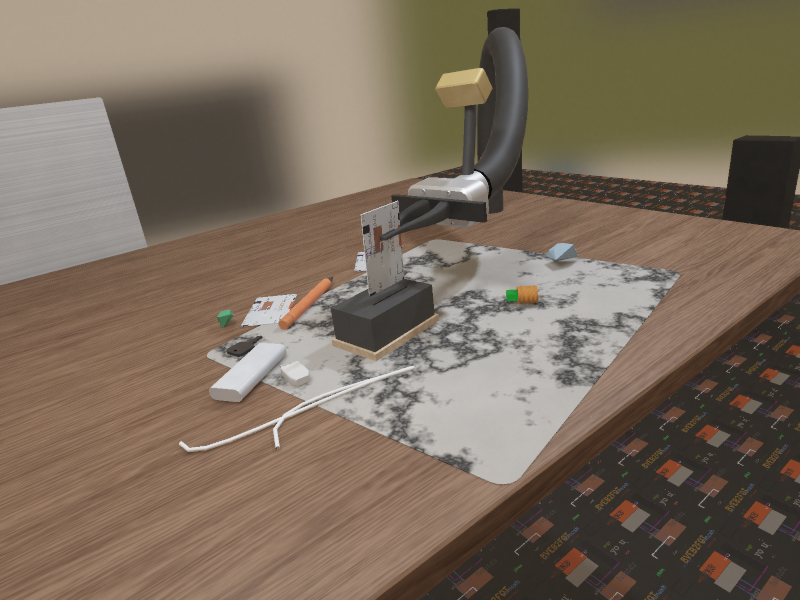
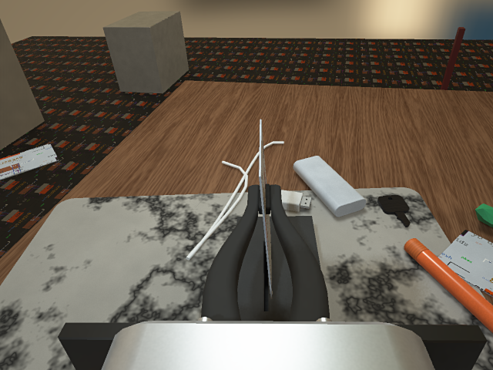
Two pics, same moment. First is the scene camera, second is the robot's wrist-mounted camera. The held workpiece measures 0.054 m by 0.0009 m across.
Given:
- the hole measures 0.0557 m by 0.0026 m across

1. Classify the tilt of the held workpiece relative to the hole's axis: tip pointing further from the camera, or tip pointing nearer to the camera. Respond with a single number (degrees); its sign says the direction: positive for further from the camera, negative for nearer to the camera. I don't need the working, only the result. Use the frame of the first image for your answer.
2
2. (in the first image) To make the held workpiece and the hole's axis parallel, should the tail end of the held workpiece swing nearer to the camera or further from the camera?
Further
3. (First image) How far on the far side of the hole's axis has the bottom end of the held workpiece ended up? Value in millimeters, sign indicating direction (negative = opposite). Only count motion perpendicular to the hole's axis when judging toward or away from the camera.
1.5
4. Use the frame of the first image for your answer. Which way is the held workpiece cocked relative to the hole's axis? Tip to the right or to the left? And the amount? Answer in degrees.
2 degrees left
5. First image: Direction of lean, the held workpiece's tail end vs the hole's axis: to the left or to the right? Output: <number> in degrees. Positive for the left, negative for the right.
-2
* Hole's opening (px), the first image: (390, 295)
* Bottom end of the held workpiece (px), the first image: (387, 287)
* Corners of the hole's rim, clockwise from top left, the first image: (371, 304), (406, 285), (408, 286), (373, 305)
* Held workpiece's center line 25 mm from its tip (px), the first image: (385, 265)
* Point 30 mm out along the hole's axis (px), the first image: (387, 268)
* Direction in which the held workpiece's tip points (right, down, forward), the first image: [0.07, 0.90, 0.43]
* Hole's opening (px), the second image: (266, 272)
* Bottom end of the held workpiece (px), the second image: (270, 262)
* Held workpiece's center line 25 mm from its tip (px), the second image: (268, 234)
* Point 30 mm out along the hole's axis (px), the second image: (265, 239)
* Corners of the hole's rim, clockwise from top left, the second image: (263, 241), (267, 241), (268, 311), (264, 311)
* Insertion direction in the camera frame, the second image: [0.05, 0.80, 0.59]
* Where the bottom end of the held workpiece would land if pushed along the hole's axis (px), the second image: (270, 271)
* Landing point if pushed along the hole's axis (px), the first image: (388, 294)
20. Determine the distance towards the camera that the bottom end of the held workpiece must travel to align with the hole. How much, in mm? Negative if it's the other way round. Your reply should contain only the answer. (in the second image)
1.0
